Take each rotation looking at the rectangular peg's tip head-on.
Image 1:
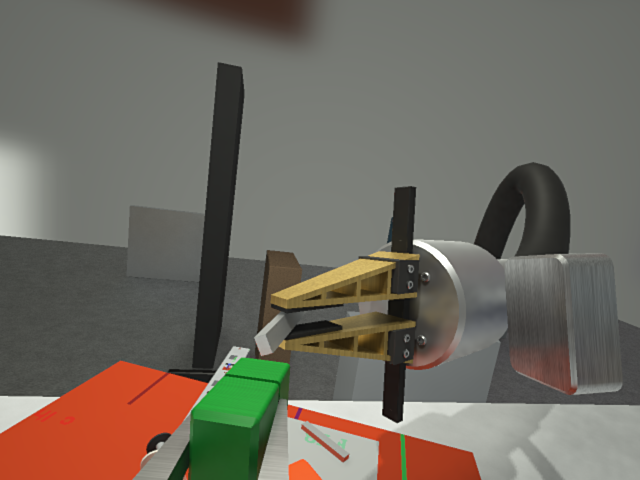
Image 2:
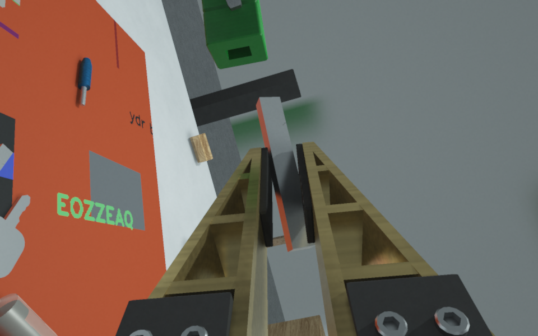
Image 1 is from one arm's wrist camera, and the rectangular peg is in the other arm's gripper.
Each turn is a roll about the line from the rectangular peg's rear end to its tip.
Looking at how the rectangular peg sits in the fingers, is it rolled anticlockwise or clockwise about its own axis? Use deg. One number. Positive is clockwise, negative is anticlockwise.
-21

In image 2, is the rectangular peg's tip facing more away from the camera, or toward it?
Away
